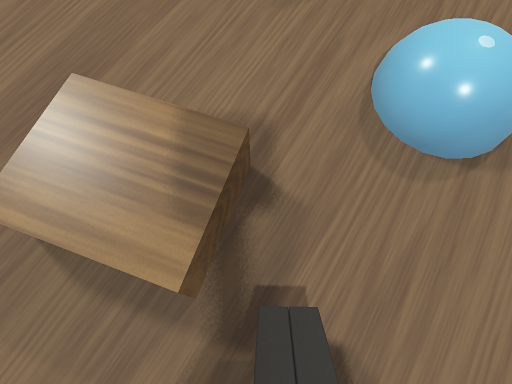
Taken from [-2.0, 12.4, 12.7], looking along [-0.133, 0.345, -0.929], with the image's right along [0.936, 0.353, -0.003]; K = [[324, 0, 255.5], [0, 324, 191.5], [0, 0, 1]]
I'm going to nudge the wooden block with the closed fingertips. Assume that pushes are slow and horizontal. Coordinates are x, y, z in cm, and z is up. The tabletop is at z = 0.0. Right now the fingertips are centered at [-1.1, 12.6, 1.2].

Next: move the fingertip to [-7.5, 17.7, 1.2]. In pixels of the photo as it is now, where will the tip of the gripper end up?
[177, 138]

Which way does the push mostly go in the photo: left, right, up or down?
up

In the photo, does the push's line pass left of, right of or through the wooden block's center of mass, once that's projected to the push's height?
Right of it

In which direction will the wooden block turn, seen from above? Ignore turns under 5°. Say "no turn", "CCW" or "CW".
CCW
